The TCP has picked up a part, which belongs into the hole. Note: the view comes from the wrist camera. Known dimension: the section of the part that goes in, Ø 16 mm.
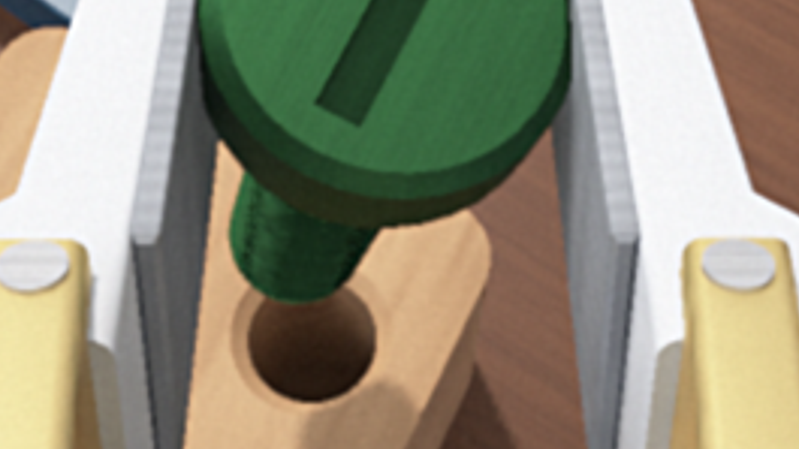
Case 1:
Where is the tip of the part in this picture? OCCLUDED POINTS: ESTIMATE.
(295, 238)
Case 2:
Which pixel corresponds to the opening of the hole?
(311, 335)
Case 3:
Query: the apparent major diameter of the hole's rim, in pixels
132 px
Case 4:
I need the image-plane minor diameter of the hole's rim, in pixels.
126 px
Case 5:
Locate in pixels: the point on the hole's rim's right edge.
(376, 325)
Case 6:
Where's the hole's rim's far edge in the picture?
(303, 273)
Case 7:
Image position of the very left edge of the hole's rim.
(246, 344)
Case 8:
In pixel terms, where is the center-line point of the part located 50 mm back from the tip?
(357, 96)
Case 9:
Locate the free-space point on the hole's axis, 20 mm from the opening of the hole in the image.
(305, 287)
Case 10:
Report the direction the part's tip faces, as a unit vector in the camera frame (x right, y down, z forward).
[-0.17, 0.33, 0.93]
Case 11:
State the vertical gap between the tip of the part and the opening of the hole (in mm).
25 mm
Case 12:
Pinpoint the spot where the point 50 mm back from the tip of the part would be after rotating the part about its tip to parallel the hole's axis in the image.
(270, 58)
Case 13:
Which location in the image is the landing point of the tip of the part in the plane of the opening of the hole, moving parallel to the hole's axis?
(304, 302)
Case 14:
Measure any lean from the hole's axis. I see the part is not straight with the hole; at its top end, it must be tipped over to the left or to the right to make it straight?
It must be tipped to the left.
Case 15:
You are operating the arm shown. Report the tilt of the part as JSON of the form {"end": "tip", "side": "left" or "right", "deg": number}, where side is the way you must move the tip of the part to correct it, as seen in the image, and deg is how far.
{"end": "tip", "side": "right", "deg": 8}
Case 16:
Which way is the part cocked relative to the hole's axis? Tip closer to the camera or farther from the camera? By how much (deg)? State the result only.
Farther, 5 deg
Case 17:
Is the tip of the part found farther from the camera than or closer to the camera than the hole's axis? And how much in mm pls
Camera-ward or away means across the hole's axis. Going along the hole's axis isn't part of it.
Farther, 4 mm
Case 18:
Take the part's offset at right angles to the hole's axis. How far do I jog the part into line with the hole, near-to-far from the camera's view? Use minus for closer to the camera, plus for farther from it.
-4 mm
